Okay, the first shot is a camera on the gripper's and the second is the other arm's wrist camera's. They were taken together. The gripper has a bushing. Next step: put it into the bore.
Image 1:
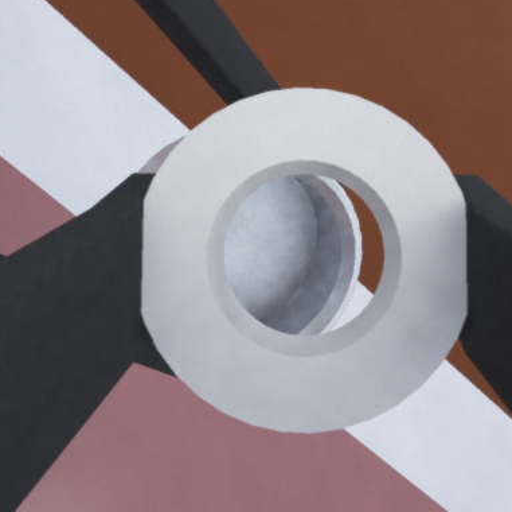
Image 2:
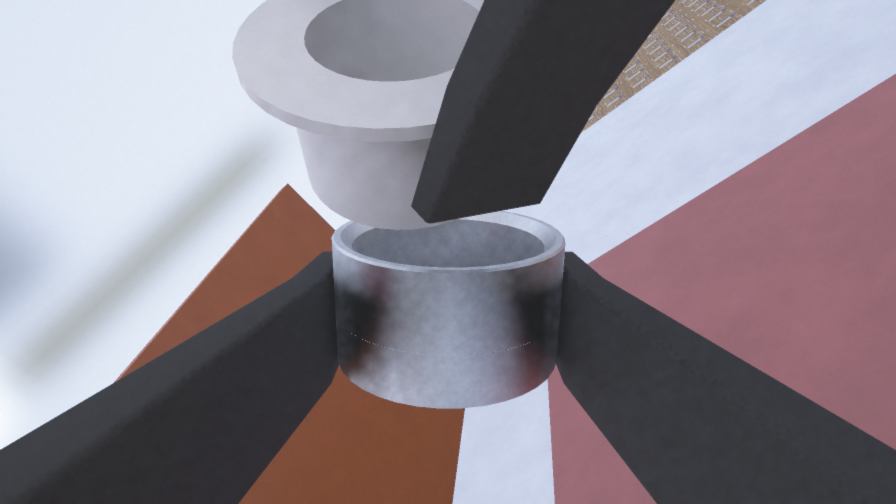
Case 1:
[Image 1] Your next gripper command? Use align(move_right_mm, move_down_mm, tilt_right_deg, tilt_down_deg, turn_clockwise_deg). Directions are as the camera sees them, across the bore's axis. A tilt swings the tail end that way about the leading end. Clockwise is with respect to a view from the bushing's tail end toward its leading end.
align(-2.8, 7.2, 23, 20, 0)
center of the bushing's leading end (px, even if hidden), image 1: (304, 254)
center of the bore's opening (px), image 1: (259, 268)
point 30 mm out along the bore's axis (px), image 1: (330, 337)
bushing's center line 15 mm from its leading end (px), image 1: (304, 256)
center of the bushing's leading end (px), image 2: (407, 158)
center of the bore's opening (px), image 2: (448, 232)
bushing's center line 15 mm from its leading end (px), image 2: (401, 83)
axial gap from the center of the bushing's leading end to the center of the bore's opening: 14.0 mm
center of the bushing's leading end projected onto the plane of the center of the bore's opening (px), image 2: (408, 235)
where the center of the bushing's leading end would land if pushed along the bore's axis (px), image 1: (272, 228)
